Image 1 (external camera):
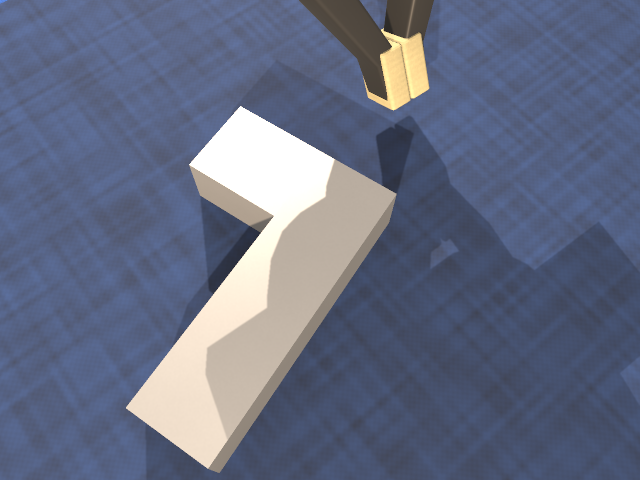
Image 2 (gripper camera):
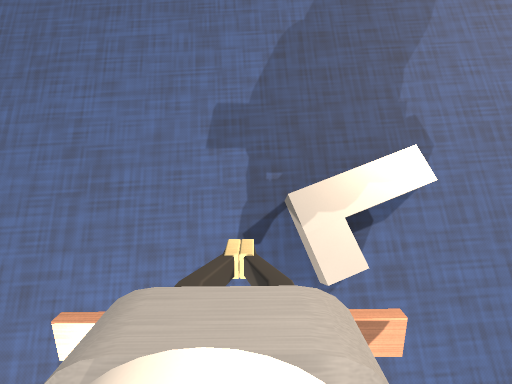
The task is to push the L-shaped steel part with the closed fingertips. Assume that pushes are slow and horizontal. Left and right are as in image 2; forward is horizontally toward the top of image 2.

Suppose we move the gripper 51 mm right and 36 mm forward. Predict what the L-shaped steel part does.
It slides, and turns clockwise by about 15° (seen from above).
